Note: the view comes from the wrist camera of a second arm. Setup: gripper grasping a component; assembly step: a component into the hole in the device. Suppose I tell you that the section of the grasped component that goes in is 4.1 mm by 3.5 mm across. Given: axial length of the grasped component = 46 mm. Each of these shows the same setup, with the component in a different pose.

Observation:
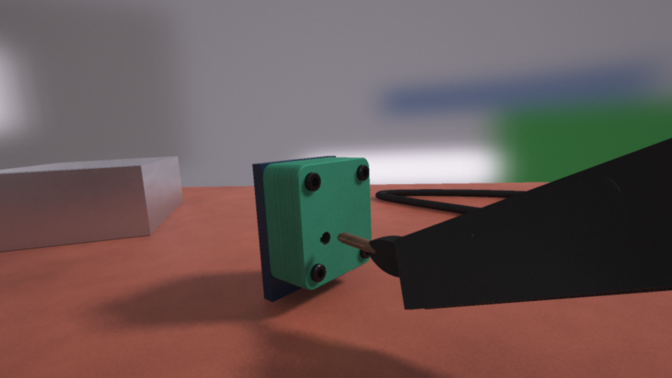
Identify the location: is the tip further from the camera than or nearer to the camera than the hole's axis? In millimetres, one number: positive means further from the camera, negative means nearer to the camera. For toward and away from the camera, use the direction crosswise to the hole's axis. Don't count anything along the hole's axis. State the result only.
-1.2
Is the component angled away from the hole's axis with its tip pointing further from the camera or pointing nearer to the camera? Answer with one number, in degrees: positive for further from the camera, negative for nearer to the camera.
+3
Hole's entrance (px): (325, 238)

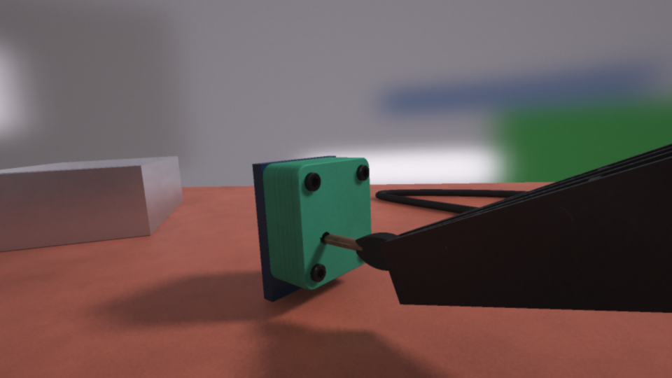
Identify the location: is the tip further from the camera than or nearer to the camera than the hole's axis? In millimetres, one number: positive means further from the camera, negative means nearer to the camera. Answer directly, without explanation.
0.0
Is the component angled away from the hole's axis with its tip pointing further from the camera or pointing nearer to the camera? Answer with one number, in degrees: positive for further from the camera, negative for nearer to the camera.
0
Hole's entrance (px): (325, 238)
